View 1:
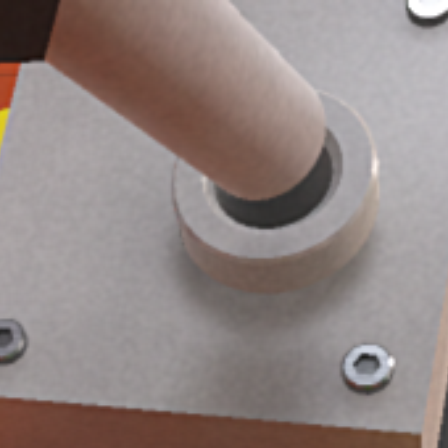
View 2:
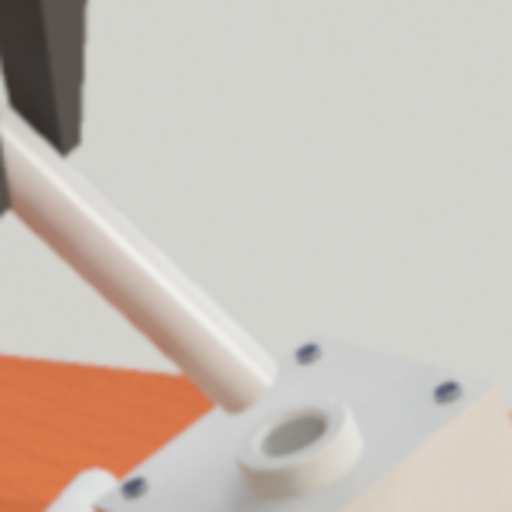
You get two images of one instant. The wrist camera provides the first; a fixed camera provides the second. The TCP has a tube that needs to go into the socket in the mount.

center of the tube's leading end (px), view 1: [263, 136]
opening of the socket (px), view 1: [271, 171]
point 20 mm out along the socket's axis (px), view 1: [247, 26]
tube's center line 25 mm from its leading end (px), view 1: [141, 31]
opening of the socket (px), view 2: [291, 432]
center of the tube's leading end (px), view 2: [250, 387]
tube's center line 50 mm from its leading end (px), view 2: [14, 164]
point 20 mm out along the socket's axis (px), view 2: [244, 323]
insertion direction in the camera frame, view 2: [0.34, 0.84, 0.42]
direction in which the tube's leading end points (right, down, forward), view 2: [0.65, 0.65, 0.39]
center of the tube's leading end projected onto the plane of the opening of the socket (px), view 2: [276, 448]
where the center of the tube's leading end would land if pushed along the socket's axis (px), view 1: [276, 210]
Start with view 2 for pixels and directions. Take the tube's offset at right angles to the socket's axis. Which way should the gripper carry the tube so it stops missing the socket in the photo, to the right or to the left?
It should carry it to the right.
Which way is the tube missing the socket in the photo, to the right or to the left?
It's missing it to the left.
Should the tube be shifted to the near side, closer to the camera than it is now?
No
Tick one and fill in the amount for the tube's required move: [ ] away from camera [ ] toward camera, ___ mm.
Away from camera, 3 mm
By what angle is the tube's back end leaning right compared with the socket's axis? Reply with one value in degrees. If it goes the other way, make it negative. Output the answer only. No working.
-21.0
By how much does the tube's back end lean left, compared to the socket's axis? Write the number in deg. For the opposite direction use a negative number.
21.0
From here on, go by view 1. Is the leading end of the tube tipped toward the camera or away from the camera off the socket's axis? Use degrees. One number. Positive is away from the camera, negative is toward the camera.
14.1
